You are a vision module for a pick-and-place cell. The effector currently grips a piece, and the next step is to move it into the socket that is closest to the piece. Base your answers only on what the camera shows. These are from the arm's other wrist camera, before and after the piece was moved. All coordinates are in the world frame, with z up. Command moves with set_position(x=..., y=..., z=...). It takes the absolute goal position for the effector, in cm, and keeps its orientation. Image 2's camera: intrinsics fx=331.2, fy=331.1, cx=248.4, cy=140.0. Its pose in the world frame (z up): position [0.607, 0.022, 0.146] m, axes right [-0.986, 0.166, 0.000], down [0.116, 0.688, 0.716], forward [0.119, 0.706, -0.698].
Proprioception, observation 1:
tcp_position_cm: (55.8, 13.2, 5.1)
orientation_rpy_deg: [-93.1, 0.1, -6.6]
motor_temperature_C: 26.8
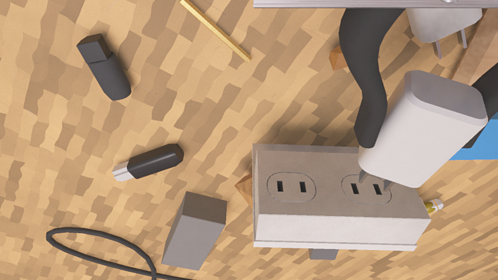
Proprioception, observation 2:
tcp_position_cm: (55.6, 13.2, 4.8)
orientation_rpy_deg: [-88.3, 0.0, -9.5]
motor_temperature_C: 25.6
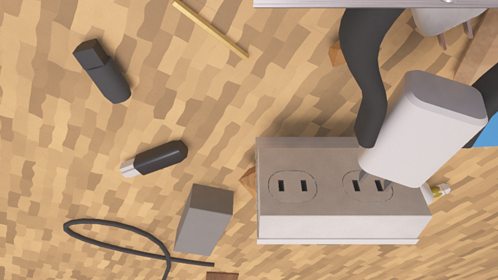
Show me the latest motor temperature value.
25.6 C
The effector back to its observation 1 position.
set_position(x=55.8, y=13.2, z=5.1)
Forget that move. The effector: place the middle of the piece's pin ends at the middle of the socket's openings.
set_position(x=55.4, y=15.0, z=3.7)
